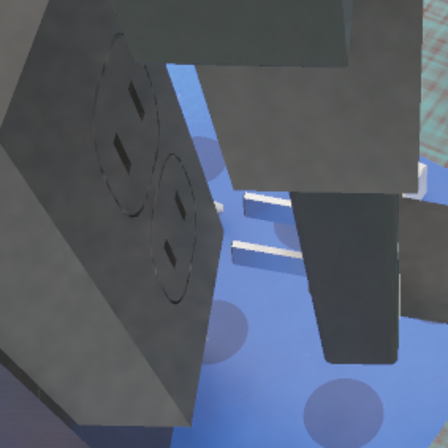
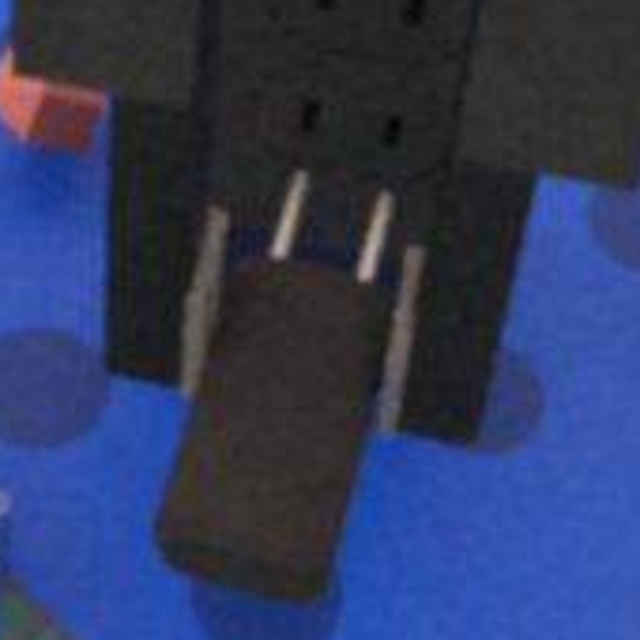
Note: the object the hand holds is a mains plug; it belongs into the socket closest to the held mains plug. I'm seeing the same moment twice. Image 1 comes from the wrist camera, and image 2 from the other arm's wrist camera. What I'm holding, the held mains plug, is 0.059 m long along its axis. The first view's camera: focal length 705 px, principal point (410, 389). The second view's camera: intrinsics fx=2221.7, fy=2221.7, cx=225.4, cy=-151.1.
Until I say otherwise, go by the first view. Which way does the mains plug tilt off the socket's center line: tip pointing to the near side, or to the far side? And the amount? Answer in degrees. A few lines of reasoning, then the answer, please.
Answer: If it were straight, the mains plug would be seen about 76° from end-on
It's seen about 81° from end-on
Its back end leans 81 - 76 = 5° to the far side, so its tip points to the near side
Answer: near side, 5°

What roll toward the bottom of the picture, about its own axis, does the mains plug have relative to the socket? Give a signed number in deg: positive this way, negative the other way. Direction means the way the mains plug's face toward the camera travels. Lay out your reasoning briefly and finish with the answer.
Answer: Across its tip, its midline runs from (231, 255) to (244, 201)
Matched to the socket, that would run from (231, 255) to (244, 202)
So it's rolled about 1° toward the bottom of the picture
Answer: 1

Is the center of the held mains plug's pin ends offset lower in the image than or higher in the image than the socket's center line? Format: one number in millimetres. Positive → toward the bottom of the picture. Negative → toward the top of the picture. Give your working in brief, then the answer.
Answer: Tip at (237, 228), socket at (175, 229)
Gap along the axis ≈ 12.9 mm
Pushed straight in, it lands at (176, 226)
Its miss has a component of 2.8 px toward the top of the picture
Scale that way ≈ 4.87 px/mm
Offset = 2.8 / 4.87 = 0.6 mm
Answer: -0.6

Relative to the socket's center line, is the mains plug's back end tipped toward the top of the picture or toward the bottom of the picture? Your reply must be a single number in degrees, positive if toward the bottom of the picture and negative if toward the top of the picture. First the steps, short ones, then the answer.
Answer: Tip at (237, 228)
30 mm back along its center line: (378, 252)
If it were straight, that would be at (379, 230)
The difference has a component of 22.3 px toward the bottom of the picture
At about 4.78 px/mm, that's 22.3 / 4.78 = 4.7 mm
Its back end leans asin(4.7 / 30) = 9° that way, so its tip points toward the top of the picture
Answer: 9
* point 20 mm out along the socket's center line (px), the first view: (270, 231)
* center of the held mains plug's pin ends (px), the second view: (343, 192)
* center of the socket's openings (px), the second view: (350, 124)
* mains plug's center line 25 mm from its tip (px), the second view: (301, 342)
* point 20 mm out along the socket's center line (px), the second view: (329, 227)
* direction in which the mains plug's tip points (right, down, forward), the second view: [0.27, -0.75, 0.60]
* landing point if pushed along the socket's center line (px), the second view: (356, 126)
